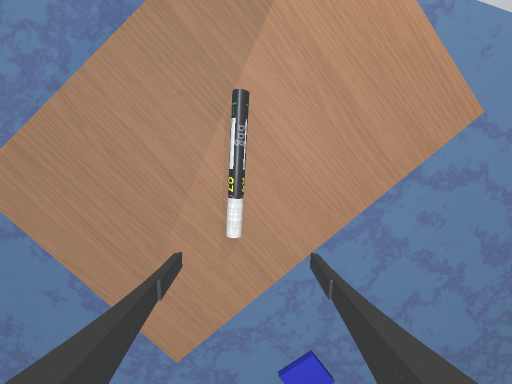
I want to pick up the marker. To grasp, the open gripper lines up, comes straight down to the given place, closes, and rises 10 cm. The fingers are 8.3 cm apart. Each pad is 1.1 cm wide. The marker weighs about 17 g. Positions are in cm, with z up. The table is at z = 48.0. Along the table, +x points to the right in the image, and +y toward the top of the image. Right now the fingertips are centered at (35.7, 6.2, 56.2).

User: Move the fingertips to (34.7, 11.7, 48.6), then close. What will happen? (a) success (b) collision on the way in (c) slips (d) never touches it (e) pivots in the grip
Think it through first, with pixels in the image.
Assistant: Open fingertips: (195, 168) and (278, 170)
Their height above the table: 0.6 cm
Way in: clear.
The fingers overlap it by 1.0 cm from their tips.
Width at the pads: 1.5 cm
Once gripped, the pads press on it head-on.
Weight: about 17 g
Center of mass: (237, 167), 0.2 cm horizontally from the middle of where it's gripped
The pads can hold that.
Answer: a

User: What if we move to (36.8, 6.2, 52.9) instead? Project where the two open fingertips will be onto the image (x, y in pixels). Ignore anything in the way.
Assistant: (210, 238) and (310, 239)

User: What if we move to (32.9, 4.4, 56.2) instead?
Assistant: (140, 285) and (267, 284)

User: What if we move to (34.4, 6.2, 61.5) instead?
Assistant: (97, 332) and (321, 329)

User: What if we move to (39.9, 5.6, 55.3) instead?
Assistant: (247, 259) and (363, 259)

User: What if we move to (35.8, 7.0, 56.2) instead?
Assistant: (183, 246) and (312, 247)

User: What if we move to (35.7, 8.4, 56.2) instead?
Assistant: (180, 226) and (311, 227)

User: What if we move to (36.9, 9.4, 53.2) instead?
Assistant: (209, 200) and (314, 202)

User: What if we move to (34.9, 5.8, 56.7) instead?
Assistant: (167, 269) and (299, 269)
